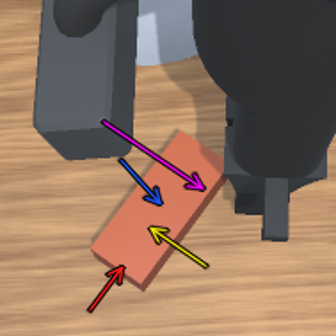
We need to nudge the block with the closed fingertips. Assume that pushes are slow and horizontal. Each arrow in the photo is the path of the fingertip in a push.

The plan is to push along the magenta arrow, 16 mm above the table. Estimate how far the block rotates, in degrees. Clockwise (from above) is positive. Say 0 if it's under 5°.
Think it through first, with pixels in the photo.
The push goes from [103, 121] to [202, 188].
In the photo, it goes mostly right.
The center of mass is at [161, 211].
The push's line passes above the center of mass.
Pushing right, above the center of mass, turns it clockwise.
Answer: 46
